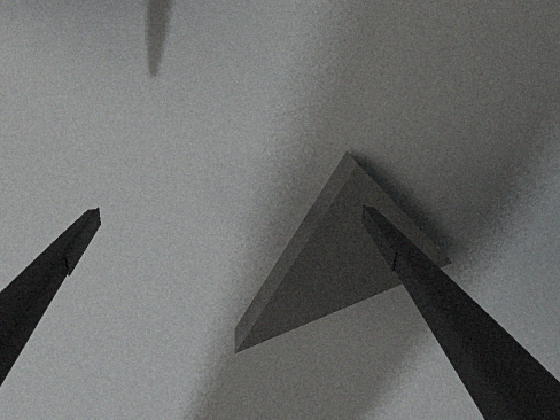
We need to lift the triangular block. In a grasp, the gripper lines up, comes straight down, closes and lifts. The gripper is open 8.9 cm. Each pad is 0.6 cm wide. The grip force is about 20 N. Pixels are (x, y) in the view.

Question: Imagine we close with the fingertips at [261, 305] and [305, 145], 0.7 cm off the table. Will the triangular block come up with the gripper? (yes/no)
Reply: no
